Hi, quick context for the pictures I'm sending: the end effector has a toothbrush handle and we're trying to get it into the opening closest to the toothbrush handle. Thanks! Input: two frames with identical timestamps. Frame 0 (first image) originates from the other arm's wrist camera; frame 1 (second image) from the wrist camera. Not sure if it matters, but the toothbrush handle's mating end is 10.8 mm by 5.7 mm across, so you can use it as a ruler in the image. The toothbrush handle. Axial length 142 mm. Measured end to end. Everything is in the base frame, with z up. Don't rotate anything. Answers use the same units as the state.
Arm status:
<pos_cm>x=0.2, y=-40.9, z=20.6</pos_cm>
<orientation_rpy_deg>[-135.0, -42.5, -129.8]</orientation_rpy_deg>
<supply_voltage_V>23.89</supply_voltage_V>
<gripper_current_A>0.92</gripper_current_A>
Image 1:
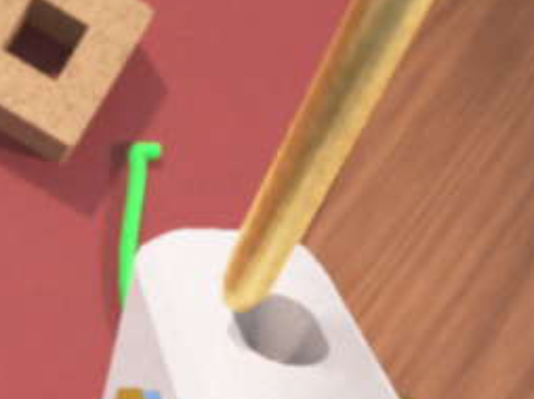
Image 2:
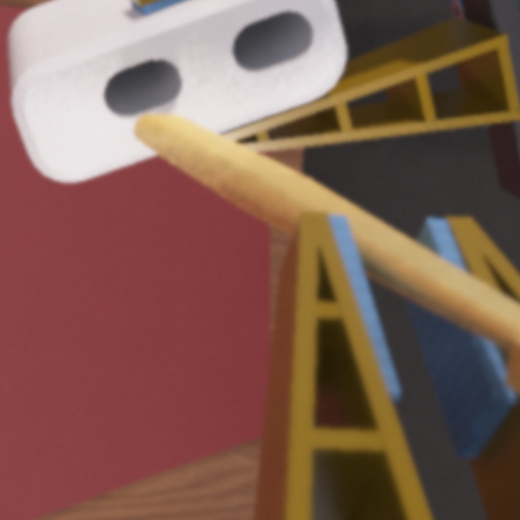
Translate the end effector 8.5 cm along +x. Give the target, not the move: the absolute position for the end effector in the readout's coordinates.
x=8.7, y=-40.9, z=20.6
